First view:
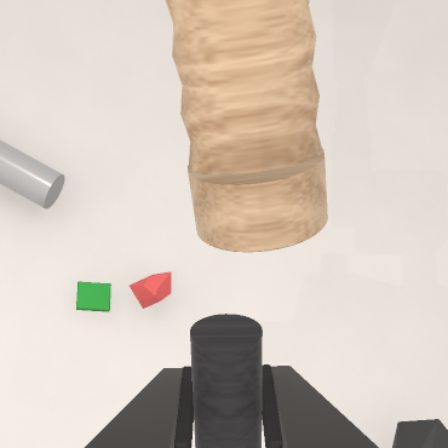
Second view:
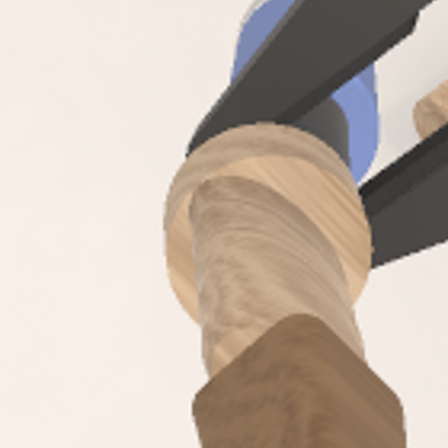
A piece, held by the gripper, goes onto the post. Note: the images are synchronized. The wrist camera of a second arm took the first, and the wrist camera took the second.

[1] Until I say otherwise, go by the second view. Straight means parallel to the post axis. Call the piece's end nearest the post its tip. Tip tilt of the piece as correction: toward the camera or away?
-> As correction, the tip should be tilted 3° away from the camera.
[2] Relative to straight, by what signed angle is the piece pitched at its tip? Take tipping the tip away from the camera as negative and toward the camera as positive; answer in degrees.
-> +3°
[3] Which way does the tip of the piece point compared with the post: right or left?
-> Left
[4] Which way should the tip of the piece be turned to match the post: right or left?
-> Right
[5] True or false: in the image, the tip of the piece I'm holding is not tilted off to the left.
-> False
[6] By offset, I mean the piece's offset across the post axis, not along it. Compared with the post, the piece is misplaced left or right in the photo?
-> Left
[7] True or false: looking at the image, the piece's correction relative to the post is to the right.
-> True
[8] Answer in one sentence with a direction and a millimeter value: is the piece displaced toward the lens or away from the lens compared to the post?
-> It is displaced 4.6 mm toward the lens.
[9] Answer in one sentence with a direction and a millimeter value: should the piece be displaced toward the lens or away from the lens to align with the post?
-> It should be displaced 4.6 mm away from the lens.
